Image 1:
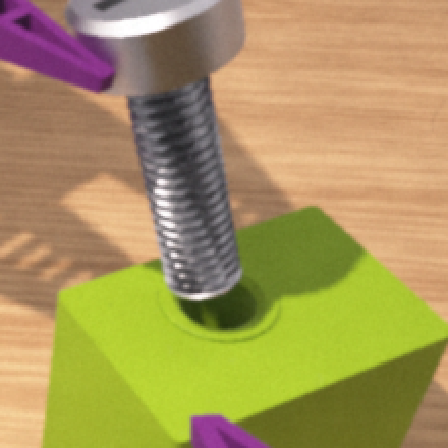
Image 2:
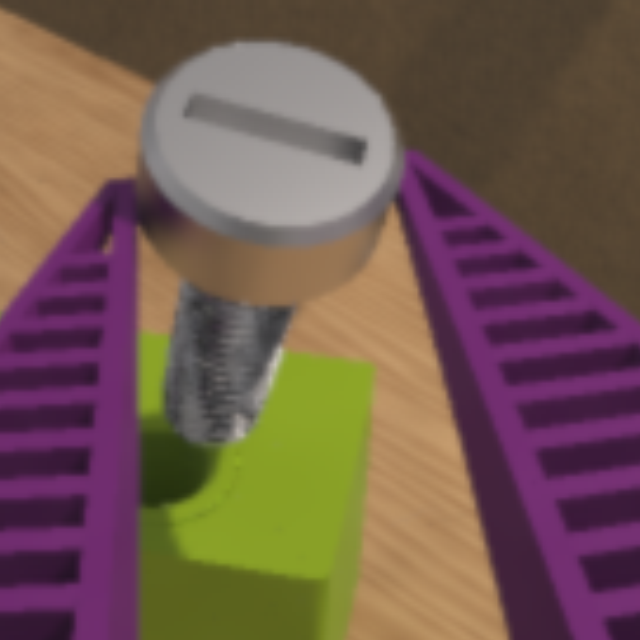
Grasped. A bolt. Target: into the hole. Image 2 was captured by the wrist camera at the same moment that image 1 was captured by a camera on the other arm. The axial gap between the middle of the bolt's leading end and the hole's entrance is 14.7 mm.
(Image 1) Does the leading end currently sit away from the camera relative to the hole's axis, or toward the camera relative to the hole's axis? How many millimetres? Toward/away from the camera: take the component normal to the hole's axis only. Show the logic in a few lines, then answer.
Image 1: leading end at (203, 278), hole at (218, 296)
Image 2: leading end at (211, 403), hole at (156, 460)
Let g be the gap along the axis, d the offset away from image 1's camera, and s the offset to the right in image 1
s ≈ -4.9 mm
In image 1 it looks 3.9 mm out along the axis: 0.74 g + 0.67 d + 0.01 s = 3.9
In image 2 it looks 10.1 mm out along the axis: 0.67 g - 0.33 d + 0.66 s = 10.1
Solving: g = 14.8 mm, d = -10.4 mm
Answer: Toward, 10.4 mm

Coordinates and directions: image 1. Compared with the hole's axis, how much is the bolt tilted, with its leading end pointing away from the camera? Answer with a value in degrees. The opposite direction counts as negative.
-2

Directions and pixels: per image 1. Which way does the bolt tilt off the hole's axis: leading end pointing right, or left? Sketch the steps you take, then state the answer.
Leading end at (203, 278)
50 mm back along its center line: (171, 110)
If it were straight, that would be at (241, 117)
The difference has a component of 69.7 px left
At about 4.37 px/mm, that's 69.7 / 4.37 = 15.9 mm
Its top leans asin(15.9 / 50) = 19° that way, so its leading end points right
Answer: Right
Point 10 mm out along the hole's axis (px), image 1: (225, 269)
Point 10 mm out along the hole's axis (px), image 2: (153, 426)
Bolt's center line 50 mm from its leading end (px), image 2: (246, 257)
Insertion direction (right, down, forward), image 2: [0.06, 0.85, 0.53]
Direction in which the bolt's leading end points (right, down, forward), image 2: [-0.08, 0.66, 0.75]
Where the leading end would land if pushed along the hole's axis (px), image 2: (213, 454)
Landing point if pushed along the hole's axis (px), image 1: (194, 318)

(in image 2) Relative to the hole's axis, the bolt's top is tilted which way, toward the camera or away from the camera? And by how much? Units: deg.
Toward, 17 degrees

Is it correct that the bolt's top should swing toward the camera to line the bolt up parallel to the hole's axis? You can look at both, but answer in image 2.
No

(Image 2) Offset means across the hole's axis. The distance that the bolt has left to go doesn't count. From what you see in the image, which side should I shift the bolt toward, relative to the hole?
The left

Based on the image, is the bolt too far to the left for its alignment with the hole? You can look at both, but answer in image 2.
No
